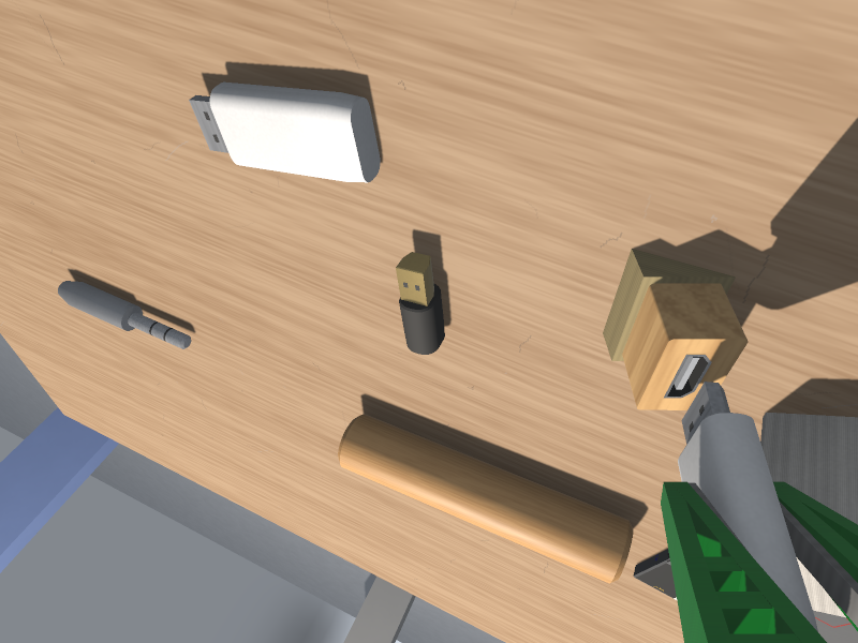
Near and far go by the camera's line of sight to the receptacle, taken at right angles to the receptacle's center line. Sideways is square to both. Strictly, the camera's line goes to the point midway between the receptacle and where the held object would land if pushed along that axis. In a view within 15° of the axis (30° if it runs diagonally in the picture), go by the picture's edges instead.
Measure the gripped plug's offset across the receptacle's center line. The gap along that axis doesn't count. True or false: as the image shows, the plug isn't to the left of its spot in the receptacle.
True

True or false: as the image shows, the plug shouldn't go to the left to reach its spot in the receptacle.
False

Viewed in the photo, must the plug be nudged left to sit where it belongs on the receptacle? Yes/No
Yes

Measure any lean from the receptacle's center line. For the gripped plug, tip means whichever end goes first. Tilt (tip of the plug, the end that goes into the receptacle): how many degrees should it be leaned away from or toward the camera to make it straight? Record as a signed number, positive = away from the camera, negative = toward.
-3°

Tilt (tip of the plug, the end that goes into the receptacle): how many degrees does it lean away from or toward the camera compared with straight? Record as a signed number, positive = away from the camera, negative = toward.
3°

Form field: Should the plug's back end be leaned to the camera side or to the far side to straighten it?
The back end should be leaned 3° to the far side.

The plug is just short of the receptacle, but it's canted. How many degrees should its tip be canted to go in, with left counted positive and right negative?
+5°
